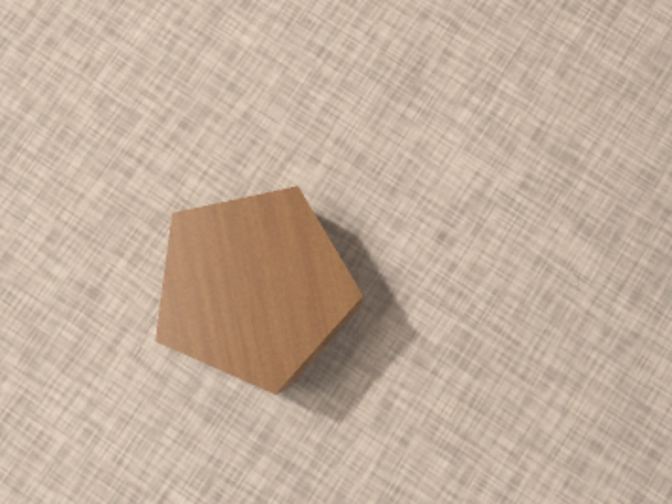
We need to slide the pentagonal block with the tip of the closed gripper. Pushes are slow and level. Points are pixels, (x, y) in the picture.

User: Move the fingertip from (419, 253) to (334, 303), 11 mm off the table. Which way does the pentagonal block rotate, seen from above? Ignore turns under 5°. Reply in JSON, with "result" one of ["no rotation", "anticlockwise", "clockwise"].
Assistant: {"result": "clockwise"}
